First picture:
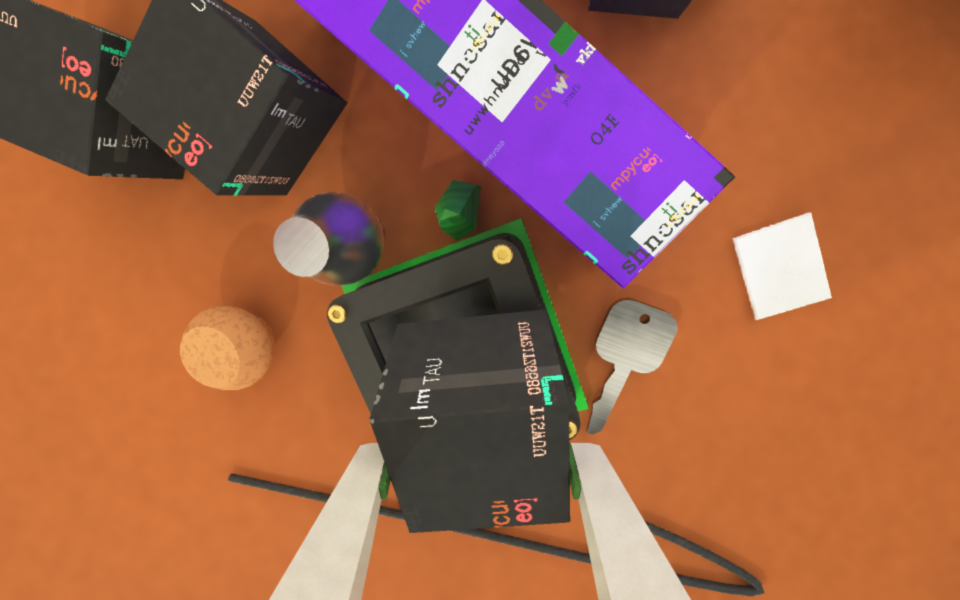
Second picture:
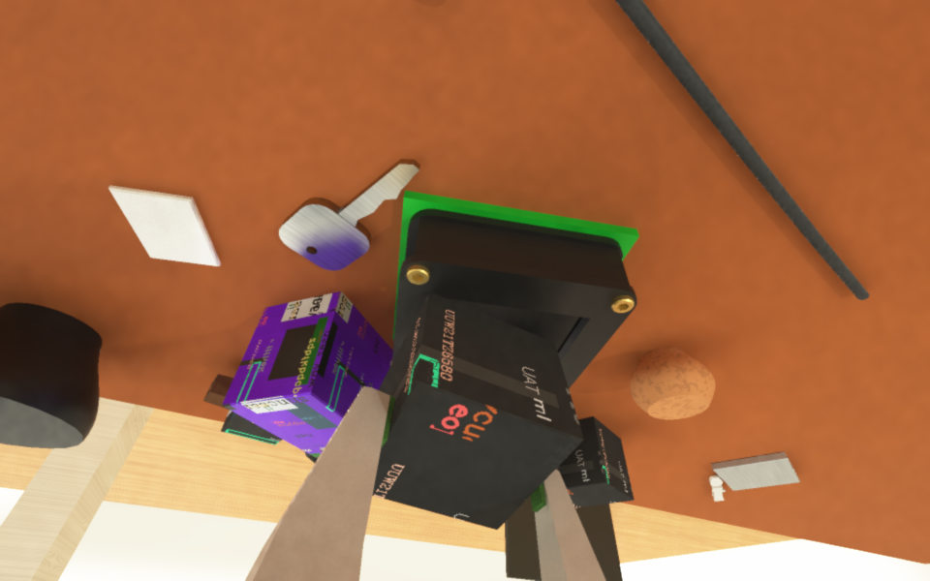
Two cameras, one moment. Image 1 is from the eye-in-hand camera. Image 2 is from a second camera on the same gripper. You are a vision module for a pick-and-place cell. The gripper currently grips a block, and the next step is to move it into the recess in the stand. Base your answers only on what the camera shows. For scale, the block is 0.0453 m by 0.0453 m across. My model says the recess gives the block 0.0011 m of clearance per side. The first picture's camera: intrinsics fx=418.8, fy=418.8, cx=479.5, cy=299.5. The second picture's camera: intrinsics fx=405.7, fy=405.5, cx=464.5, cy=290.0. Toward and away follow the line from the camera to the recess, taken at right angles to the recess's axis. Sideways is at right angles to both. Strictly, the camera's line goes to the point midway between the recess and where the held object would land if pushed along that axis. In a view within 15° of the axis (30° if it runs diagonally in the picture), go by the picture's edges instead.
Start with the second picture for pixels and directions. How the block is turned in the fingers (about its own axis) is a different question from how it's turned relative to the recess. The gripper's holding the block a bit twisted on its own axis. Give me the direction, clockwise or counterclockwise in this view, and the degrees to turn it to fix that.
Clockwise, 7°

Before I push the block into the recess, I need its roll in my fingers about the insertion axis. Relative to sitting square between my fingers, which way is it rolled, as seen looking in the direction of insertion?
Counterclockwise

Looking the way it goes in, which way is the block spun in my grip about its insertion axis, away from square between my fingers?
Counterclockwise

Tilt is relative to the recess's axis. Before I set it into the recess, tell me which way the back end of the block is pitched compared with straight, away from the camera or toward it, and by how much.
Toward the camera by 19°

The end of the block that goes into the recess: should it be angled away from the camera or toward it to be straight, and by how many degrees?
Toward the camera, 19°

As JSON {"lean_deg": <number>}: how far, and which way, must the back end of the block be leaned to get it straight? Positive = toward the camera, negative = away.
{"lean_deg": -19}

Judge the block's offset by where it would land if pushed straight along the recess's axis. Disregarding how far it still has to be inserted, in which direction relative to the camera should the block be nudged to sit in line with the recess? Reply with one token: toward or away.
away

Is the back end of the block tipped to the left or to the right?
right

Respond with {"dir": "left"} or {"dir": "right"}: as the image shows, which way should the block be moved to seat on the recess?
{"dir": "right"}

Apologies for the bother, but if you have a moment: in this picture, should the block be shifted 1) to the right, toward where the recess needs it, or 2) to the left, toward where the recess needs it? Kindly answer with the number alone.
1

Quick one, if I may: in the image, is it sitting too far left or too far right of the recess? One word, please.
left

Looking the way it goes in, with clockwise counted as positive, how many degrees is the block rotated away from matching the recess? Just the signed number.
+16

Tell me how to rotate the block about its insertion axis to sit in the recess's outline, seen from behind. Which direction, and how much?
Counterclockwise, 16 degrees
